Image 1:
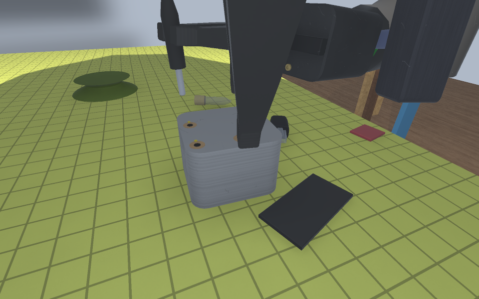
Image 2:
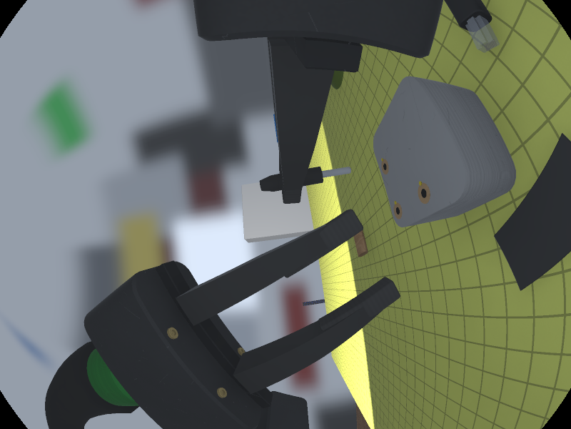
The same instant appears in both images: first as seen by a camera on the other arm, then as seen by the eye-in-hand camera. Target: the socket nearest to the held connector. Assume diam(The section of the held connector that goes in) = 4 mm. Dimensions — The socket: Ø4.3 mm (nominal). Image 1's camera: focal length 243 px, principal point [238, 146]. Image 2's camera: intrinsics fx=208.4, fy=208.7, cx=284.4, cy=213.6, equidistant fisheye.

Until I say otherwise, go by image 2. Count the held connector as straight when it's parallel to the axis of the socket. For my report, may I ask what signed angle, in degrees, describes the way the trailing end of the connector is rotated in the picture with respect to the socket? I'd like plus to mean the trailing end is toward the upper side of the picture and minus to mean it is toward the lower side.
-3°
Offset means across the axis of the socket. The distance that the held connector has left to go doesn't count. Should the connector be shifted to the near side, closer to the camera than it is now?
Yes
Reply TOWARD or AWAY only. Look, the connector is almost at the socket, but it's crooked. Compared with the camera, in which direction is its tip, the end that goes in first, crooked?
TOWARD
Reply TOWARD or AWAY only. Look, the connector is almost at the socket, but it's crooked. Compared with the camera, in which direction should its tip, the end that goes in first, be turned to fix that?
AWAY
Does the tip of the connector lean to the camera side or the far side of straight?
It leans to the camera side, by 2°.
